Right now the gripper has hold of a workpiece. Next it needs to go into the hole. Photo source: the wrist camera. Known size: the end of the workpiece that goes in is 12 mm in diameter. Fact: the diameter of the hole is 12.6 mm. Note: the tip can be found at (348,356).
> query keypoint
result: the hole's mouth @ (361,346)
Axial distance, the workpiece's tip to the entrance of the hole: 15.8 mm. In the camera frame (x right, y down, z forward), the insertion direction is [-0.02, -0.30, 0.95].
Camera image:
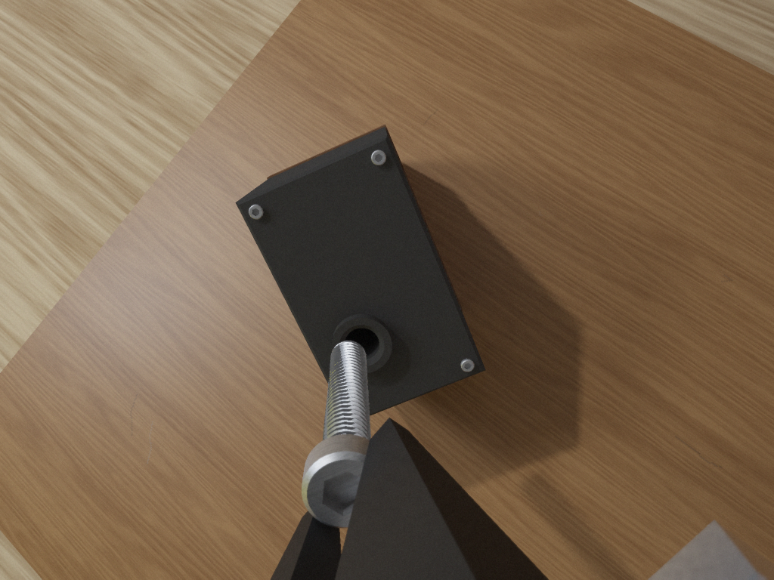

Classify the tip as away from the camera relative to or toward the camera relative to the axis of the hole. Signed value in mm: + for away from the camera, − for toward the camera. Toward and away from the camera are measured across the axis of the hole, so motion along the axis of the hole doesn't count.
-3
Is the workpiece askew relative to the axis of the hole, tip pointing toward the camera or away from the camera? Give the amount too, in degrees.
away, 2.0 degrees
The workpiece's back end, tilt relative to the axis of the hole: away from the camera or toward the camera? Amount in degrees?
toward, 2.0 degrees
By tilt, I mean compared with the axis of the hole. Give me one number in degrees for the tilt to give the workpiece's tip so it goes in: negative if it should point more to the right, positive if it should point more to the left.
-2.0°
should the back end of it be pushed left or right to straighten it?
left
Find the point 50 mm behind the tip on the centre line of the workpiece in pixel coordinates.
(347,431)
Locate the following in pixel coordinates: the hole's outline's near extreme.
(363,329)
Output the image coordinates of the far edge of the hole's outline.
(360,362)
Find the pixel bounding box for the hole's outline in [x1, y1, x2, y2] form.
[344, 329, 379, 362]
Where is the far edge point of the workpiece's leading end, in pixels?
(347,372)
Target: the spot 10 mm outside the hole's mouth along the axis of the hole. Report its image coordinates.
(361,357)
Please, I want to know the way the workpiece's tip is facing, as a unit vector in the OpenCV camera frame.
[-0.05, -0.27, 0.96]
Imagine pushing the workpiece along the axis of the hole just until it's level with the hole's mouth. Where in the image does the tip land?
(350,338)
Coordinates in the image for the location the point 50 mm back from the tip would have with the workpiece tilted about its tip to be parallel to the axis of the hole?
(339,436)
